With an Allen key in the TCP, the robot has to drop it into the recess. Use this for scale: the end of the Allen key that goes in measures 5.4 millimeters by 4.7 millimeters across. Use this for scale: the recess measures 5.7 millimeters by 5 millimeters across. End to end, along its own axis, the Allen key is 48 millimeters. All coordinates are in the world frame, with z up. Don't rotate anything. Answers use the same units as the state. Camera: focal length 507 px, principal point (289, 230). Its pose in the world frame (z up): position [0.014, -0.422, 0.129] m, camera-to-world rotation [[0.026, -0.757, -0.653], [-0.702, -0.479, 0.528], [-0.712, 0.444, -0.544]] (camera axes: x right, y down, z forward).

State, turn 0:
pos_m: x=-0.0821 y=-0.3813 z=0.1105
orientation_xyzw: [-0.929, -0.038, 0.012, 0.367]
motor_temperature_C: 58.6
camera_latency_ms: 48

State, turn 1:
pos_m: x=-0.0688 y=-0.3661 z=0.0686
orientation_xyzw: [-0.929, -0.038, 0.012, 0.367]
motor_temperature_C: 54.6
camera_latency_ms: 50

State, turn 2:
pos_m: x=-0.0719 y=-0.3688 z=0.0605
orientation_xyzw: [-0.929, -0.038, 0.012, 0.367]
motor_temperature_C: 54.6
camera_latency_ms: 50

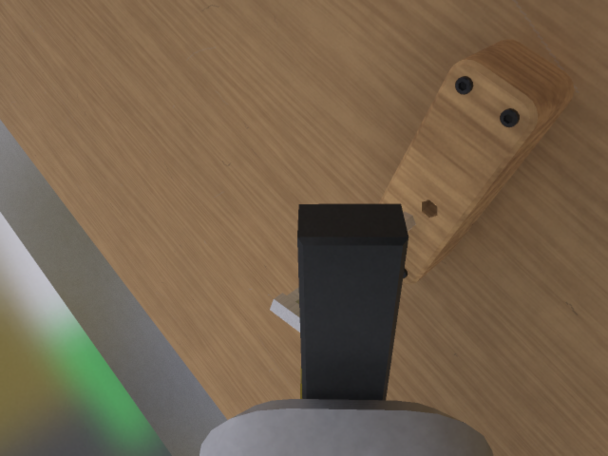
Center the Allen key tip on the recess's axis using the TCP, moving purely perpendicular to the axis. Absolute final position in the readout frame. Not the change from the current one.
x=-0.0733 y=-0.3692 z=0.0605

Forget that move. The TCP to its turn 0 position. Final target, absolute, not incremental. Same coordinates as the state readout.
x=-0.0821 y=-0.3813 z=0.1105
